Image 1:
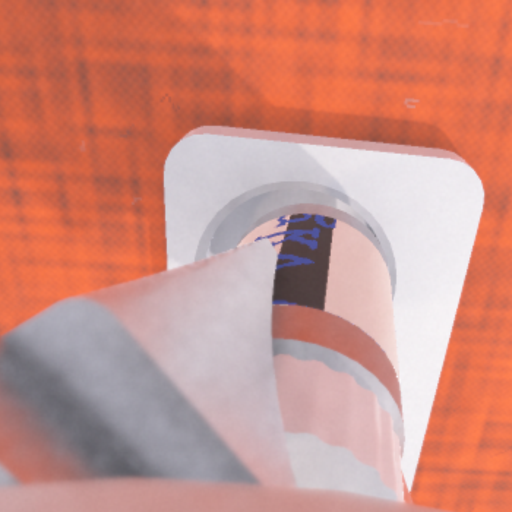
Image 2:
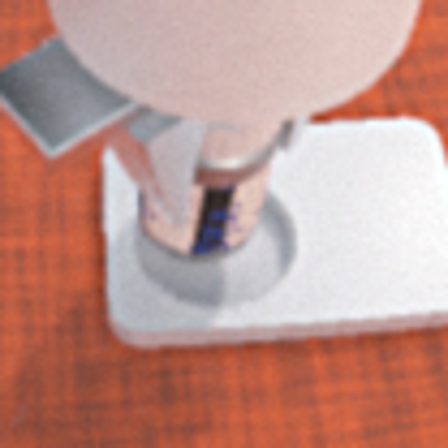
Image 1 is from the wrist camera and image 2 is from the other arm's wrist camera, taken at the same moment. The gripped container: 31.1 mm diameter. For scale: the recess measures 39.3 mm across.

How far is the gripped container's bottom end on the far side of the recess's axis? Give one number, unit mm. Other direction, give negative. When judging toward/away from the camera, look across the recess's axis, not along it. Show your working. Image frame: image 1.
Image 1: leading end at [310, 276], recess at [295, 283]
Image 2: leading end at [196, 213], recess at [215, 237]
Let g be the gap along the axis, d the offset away from image 1's camera, and s the offset to the right in image 1
s ≈ 3.0 mm
In image 1 it looks -1.5 mm out along the axis: 0.42 g + 0.91 d - 0.03 s = -1.5
In image 2 it looks -5.6 mm across the axis (right is positive): 0.98 d - 0.22 s = -5.6
Solving: g = 7.6 mm, d = -5.0 mm
So: -5.0
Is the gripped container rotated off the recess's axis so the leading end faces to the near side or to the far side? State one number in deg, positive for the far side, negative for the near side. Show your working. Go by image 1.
Leading end at [310, 276]
30 mm back along its center line: [295, 363]
If it were straight, that would be at [308, 357]
The difference has a component of 6.5 px to the far side
At about 5.5 px/mm, that's 6.5 / 5.5 = 1.2 mm
Its back end leans asin(1.2 / 30) = 2° that way, so its leading end points to the near side
So: -2
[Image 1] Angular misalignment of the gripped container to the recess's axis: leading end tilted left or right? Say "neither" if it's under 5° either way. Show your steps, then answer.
Leading end at [310, 276]
30 mm back along its center line: [295, 363]
If it were straight, that would be at [308, 357]
The difference has a component of 11.9 px left
At about 6.53 px/mm, that's 11.9 / 6.53 = 1.8 mm
Its back end leans asin(1.8 / 30) = 3° that way, so its leading end points right
So: neither
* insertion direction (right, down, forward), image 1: [0.00, -0.53, 0.85]
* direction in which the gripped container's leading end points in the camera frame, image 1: [0.06, -0.55, 0.83]
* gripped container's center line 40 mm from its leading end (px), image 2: [213, 128]
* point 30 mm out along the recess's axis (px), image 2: [223, 172]
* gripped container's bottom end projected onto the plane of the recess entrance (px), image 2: [195, 229]
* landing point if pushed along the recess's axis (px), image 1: [310, 261]
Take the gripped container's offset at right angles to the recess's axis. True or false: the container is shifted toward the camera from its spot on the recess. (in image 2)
False
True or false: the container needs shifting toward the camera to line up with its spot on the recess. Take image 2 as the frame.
True
